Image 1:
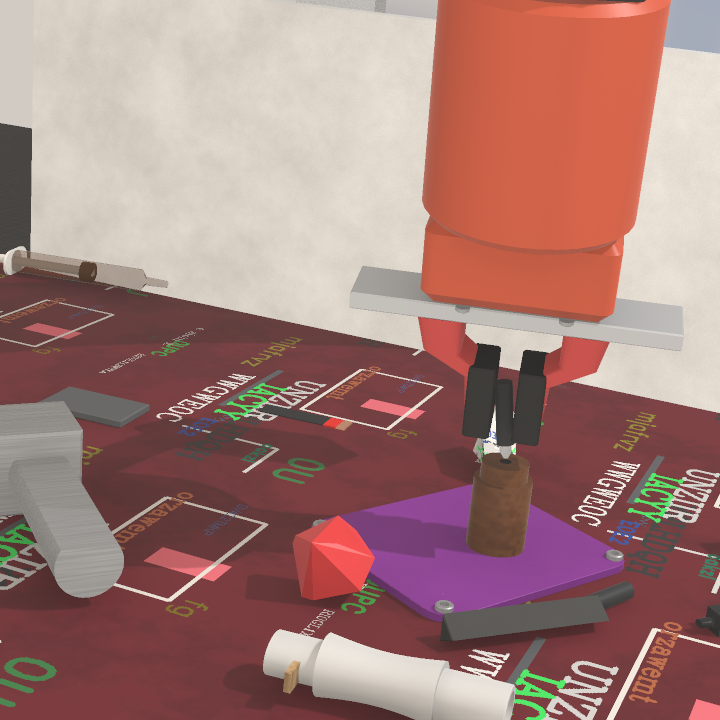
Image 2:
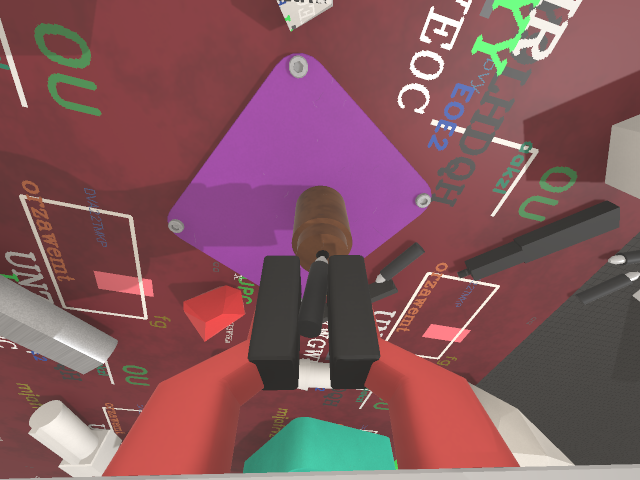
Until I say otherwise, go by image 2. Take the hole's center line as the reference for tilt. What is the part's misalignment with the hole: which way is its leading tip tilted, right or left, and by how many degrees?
Right, 8 degrees
